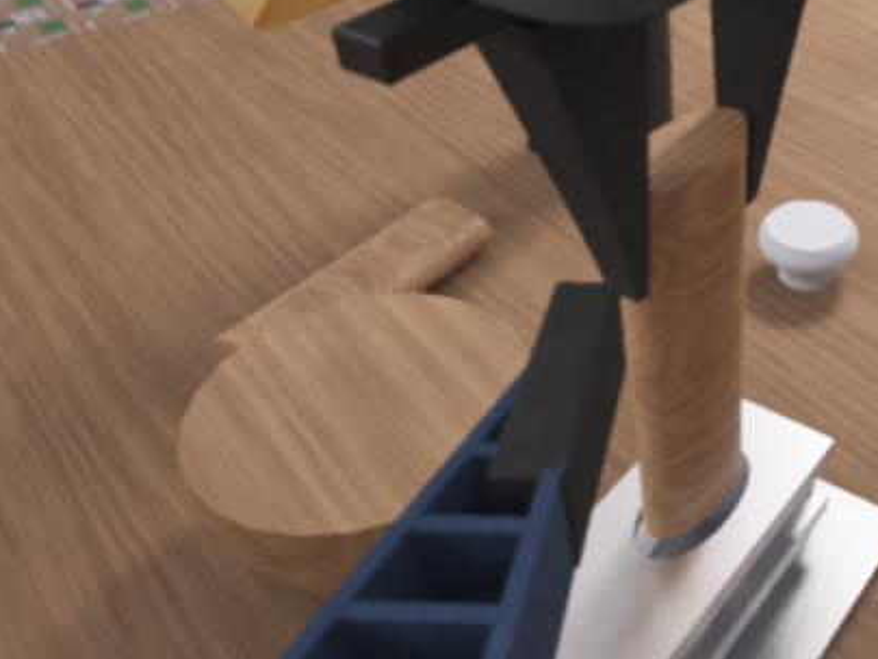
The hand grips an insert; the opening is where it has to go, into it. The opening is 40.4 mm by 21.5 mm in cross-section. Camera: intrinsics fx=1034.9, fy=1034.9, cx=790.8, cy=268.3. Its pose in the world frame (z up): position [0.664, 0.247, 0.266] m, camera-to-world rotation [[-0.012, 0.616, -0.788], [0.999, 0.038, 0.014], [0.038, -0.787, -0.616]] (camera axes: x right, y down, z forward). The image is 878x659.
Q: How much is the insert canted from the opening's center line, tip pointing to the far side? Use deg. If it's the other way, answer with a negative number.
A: 0

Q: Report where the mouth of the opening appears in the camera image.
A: (693, 499)

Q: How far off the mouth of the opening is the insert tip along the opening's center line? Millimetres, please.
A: 3 mm

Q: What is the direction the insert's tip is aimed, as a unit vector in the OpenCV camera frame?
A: [-0.04, 0.79, 0.62]

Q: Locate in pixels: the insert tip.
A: (694, 486)

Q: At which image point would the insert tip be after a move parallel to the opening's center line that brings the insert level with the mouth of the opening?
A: (694, 493)

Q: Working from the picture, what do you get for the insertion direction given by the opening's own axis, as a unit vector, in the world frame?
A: [0.00, 0.00, -1.00]

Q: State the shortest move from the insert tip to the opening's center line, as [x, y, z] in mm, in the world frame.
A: [1.7, 0.0, 0.0]

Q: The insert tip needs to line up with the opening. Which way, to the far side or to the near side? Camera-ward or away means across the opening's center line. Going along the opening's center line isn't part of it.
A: near side

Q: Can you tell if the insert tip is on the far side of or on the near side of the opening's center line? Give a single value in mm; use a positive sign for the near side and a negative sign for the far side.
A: -2

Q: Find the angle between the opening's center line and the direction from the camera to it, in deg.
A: 39°

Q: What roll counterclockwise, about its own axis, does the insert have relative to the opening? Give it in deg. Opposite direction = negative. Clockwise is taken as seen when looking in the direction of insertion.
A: 0

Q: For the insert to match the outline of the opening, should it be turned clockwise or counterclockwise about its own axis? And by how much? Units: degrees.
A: 0°

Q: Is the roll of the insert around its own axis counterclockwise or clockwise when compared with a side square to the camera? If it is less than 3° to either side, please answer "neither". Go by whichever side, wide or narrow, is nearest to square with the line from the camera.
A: clockwise
